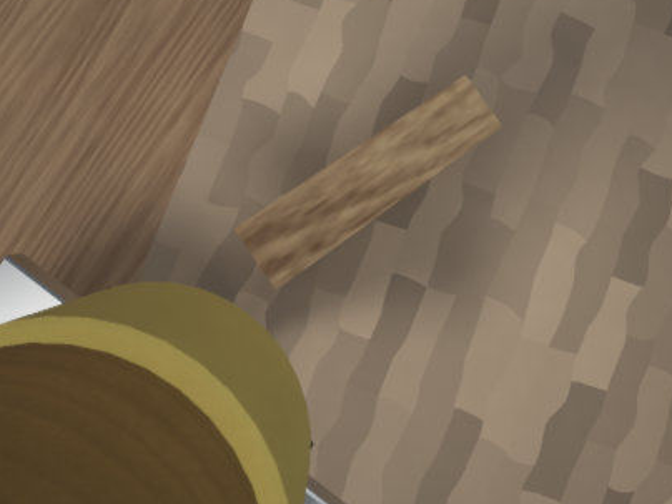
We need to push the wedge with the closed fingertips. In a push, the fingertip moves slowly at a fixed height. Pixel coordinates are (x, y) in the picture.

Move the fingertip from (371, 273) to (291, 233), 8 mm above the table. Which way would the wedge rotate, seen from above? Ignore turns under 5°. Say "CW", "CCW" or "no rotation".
CW
